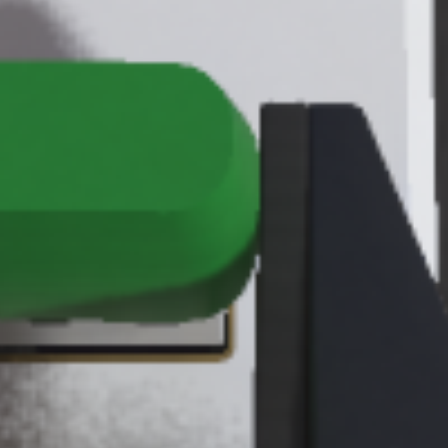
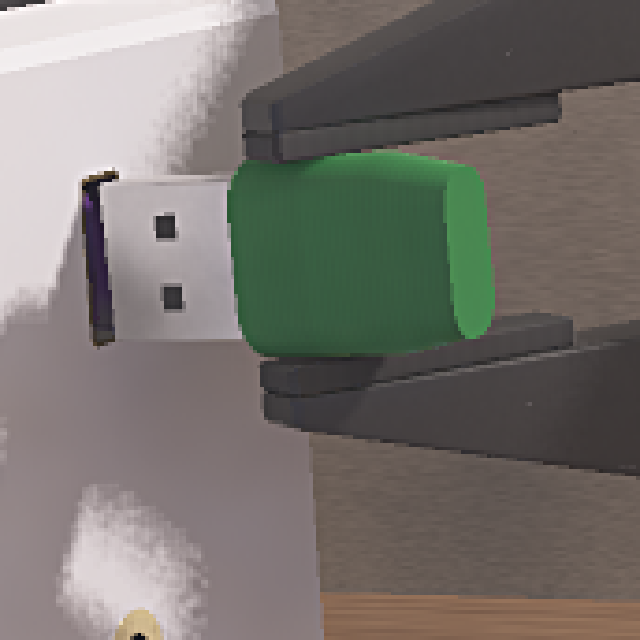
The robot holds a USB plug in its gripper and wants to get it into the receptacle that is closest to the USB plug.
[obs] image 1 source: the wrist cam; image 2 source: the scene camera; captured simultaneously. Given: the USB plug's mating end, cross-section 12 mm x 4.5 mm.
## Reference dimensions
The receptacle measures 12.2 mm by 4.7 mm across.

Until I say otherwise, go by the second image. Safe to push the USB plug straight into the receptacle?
Yes. It's lined up and straight, so guide it straight in.
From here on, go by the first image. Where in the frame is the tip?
(108, 301)
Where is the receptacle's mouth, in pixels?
(110, 307)
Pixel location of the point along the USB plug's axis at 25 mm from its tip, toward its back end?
(89, 167)
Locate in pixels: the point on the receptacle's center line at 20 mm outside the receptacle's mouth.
(82, 202)
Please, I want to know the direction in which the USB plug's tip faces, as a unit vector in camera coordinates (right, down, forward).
[-0.03, 0.48, 0.87]
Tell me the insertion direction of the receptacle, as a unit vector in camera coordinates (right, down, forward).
[0.00, 0.49, 0.87]
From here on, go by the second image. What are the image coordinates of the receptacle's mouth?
(105, 258)
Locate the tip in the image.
(121, 258)
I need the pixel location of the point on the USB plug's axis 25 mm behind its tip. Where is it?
(409, 253)
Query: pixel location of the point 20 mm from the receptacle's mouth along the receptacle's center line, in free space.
(332, 262)
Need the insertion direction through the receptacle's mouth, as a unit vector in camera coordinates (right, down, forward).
[-0.87, -0.03, 0.50]
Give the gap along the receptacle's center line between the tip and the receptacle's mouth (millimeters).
1.4 mm
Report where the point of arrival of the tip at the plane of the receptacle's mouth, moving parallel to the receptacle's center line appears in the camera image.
(105, 258)
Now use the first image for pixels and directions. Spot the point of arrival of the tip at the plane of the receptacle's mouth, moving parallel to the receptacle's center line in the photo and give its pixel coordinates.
(110, 308)
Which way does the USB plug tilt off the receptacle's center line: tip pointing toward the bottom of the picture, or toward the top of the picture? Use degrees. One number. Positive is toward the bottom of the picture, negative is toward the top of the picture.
-0.5
